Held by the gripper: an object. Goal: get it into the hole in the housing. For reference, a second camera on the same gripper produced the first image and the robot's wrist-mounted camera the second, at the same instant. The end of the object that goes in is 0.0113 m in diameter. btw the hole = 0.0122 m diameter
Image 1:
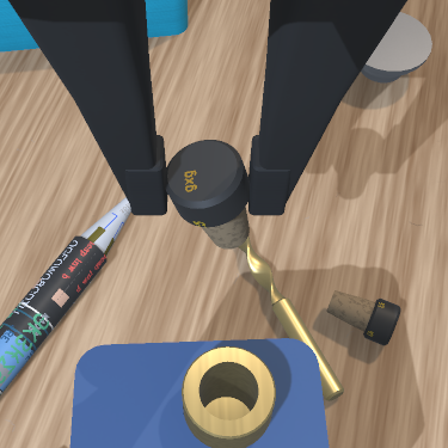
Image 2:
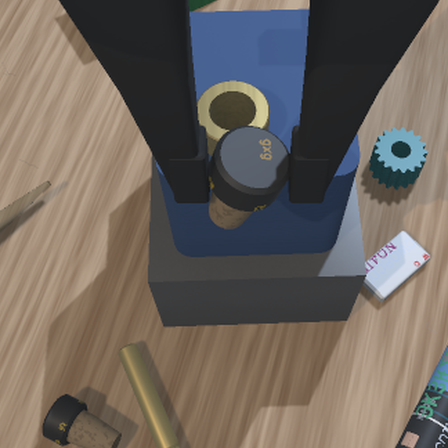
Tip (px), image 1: (230, 231)
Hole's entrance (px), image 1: (228, 390)
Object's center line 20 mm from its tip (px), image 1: (208, 183)
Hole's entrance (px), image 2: (232, 110)
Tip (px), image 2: (227, 211)
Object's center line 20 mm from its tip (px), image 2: (249, 168)
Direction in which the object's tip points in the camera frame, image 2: [-0.24, 0.46, 0.85]
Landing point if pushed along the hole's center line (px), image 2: (228, 226)
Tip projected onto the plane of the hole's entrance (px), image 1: (229, 249)
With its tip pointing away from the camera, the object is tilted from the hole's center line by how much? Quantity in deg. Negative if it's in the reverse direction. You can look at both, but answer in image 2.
-0.2
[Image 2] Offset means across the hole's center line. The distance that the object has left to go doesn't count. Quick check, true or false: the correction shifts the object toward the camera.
False
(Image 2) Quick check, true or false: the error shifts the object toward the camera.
True
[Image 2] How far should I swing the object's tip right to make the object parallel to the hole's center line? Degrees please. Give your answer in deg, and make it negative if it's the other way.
14.0
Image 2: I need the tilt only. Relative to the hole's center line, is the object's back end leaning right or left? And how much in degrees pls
Right, 14.0°
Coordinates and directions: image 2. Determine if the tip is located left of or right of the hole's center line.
Left
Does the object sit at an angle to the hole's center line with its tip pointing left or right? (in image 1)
Right
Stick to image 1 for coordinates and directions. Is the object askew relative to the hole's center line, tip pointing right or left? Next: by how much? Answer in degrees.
Right, 13.8°
